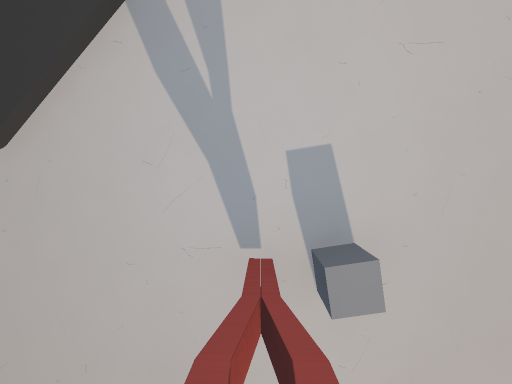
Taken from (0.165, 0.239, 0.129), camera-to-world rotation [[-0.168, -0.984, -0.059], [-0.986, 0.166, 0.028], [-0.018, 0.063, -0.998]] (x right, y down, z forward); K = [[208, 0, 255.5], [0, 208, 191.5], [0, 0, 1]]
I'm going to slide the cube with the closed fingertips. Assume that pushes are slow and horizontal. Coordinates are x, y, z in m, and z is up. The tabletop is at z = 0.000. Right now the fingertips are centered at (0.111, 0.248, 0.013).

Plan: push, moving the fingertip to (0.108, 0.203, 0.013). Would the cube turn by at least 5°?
Yes
